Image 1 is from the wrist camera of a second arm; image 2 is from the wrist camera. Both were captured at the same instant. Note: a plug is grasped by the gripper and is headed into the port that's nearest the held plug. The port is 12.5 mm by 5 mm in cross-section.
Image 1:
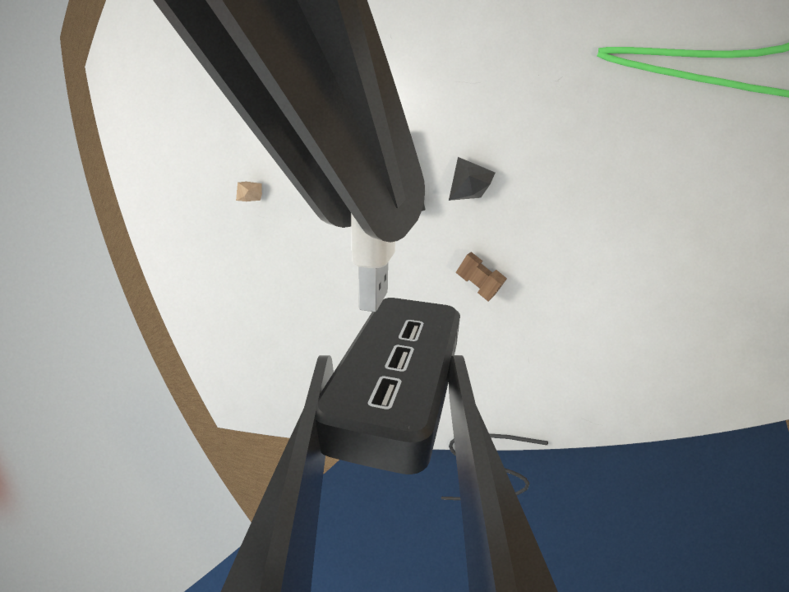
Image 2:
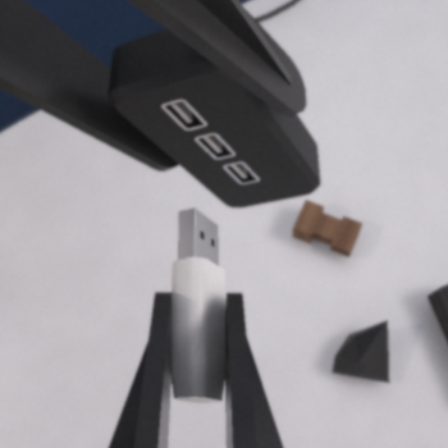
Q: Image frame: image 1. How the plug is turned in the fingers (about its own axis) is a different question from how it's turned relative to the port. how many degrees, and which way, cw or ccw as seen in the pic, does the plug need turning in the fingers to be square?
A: 28° cw
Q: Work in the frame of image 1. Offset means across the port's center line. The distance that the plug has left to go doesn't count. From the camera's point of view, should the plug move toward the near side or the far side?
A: Toward the near side.
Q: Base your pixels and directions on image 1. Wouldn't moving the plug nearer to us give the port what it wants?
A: Yes
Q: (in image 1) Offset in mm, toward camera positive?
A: -2.1 mm
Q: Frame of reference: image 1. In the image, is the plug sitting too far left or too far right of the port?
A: Left
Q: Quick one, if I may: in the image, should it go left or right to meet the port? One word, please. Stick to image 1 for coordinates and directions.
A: right
